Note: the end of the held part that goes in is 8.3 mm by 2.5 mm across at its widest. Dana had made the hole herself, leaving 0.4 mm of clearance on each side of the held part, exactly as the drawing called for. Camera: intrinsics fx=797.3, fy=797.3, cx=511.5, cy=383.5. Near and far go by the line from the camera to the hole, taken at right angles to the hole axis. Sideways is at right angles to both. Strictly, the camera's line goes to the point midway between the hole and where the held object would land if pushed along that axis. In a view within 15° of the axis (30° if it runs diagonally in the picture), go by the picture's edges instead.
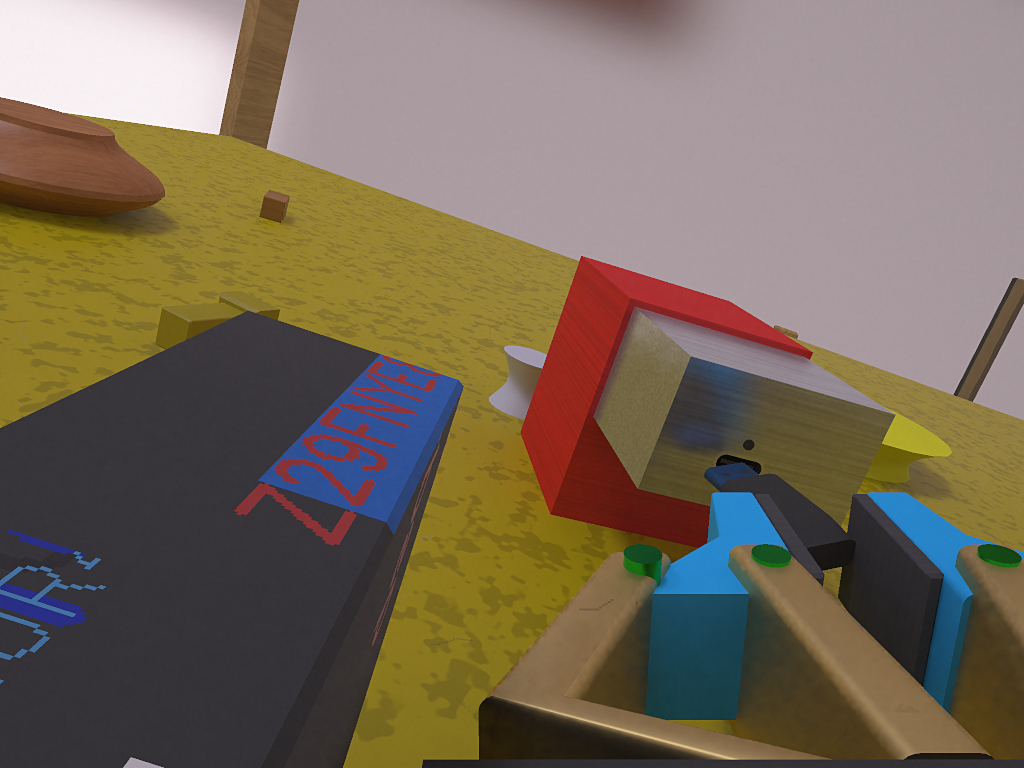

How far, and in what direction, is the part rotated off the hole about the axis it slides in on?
18 degrees counterclockwise
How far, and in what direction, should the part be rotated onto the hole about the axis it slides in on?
18 degrees clockwise
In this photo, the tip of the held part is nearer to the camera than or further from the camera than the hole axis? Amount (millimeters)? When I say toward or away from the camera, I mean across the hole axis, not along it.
nearer, 4.7 mm
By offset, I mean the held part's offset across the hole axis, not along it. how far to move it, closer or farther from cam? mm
farther, 4.7 mm
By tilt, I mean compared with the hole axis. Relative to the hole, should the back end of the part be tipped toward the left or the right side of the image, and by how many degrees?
Toward the left side, 6 degrees
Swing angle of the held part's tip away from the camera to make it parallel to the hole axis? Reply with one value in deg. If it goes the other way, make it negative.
9
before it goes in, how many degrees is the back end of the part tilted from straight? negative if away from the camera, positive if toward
-9°
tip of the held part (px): (724, 470)
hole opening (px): (738, 466)
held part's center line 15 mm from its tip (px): (776, 514)
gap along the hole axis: 5.2 mm
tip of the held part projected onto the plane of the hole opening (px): (713, 458)
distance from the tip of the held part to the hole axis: 5.3 mm
